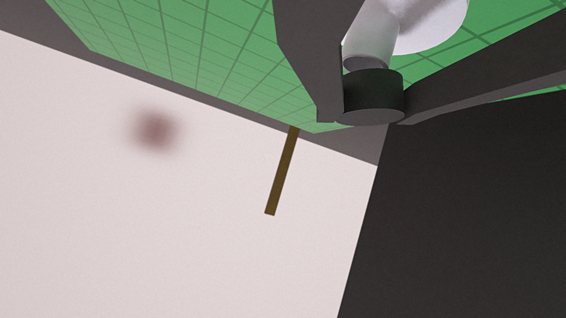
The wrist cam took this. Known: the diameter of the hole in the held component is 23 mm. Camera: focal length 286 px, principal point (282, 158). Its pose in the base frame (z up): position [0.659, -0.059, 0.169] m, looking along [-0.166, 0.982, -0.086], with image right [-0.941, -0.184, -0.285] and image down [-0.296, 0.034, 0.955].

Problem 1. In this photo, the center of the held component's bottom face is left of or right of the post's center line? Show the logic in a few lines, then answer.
Leading end at (367, 82), post at (362, 67)
Gap along the axis ≈ 5.9 mm
Pushed straight on, it lands at (371, 69)
Its miss has a component of 8.7 px right
Scale that way ≈ 2.4 px/mm
Offset = 8.7 / 2.4 = 3.6 mm
Answer: right
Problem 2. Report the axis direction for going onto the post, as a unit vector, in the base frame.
[0.00, 0.00, -1.00]
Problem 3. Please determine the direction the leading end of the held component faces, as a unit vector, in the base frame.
[0.27, 0.09, -0.96]
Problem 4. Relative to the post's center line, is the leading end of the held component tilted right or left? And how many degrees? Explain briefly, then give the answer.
Leading end at (367, 82)
10 mm back along its center line: (368, 104)
If it were straight, that would be at (361, 104)
The difference has a component of 6.9 px right
At about 2.44 px/mm, that's 6.9 / 2.44 = 2.8 mm
Its back end leans asin(2.8 / 10) = 16° that way, so its leading end points left
Answer: 16° left
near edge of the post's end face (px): (365, 55)
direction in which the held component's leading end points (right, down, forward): [0.01, -0.99, 0.12]
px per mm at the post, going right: 2.4
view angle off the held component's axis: 69°
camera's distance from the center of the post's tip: 13.3 cm
